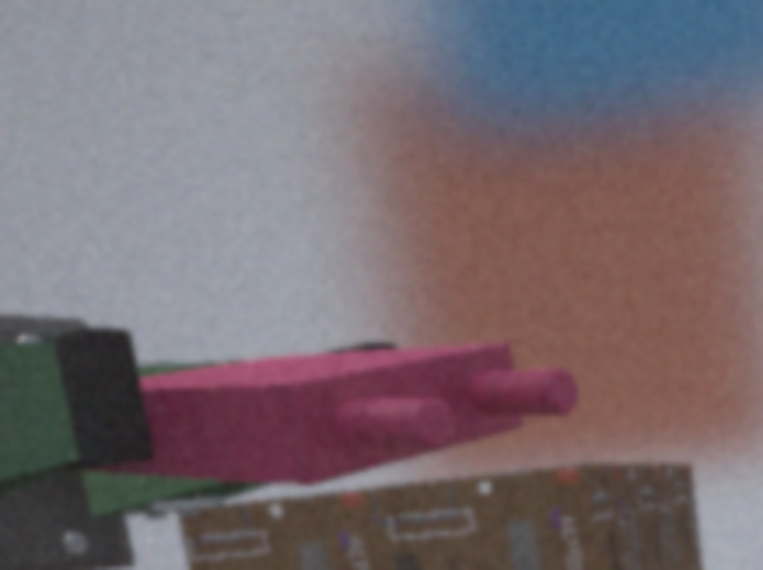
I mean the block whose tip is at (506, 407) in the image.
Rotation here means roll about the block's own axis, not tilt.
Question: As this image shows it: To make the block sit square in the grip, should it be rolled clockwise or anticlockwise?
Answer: Clockwise

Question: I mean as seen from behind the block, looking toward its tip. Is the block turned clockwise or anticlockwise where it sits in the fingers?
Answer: Clockwise

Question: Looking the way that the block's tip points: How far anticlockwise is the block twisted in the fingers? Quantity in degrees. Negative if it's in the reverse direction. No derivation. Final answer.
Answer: -10
